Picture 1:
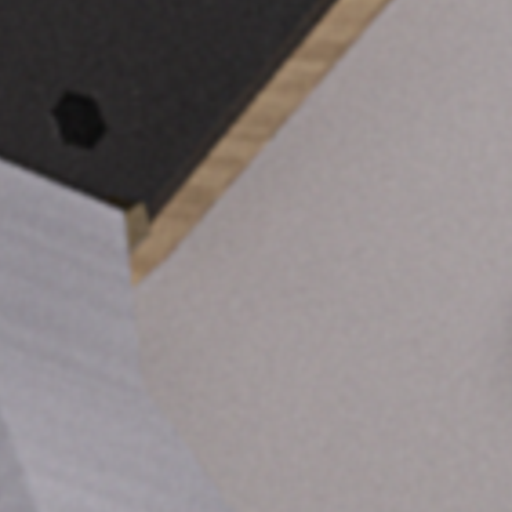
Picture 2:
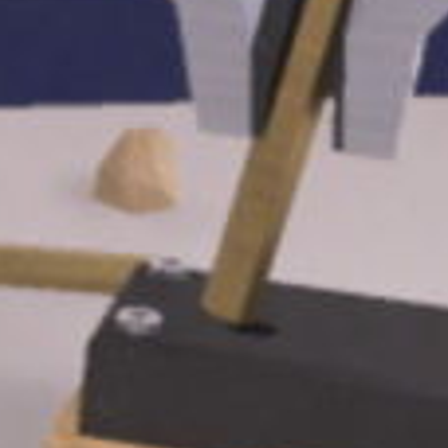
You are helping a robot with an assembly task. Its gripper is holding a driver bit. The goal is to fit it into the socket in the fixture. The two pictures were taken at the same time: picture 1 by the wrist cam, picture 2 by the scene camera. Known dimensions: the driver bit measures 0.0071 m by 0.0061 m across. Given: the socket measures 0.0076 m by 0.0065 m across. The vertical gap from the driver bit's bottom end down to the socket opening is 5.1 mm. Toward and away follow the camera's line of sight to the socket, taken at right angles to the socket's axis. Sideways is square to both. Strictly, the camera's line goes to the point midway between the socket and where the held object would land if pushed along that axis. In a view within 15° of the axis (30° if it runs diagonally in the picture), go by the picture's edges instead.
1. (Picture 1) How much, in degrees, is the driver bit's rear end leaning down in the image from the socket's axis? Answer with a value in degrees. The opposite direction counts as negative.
-3
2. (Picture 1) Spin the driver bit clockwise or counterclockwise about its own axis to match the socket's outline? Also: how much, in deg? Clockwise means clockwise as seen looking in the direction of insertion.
3° counterclockwise
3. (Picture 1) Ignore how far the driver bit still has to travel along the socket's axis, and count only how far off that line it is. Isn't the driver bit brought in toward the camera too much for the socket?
Yes
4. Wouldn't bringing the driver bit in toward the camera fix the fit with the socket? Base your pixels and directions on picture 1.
No
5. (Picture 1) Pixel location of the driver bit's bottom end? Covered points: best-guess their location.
[124, 223]
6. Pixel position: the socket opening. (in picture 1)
[77, 121]
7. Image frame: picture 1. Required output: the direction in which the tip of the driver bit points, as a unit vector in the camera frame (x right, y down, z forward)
[0.53, -0.26, 0.81]
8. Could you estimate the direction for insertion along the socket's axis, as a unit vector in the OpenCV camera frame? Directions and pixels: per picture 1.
[0.59, -0.38, 0.71]
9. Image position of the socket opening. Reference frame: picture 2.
[251, 327]
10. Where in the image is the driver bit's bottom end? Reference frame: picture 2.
[227, 314]
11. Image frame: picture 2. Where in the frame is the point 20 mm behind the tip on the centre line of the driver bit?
[274, 163]
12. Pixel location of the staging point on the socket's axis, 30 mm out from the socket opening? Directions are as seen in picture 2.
[281, 99]
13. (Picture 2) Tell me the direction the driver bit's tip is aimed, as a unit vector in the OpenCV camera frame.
[-0.26, 0.88, 0.39]
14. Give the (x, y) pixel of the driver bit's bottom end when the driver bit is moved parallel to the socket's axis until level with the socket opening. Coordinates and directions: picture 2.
[222, 353]
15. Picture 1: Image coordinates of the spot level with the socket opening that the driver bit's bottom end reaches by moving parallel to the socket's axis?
[146, 207]
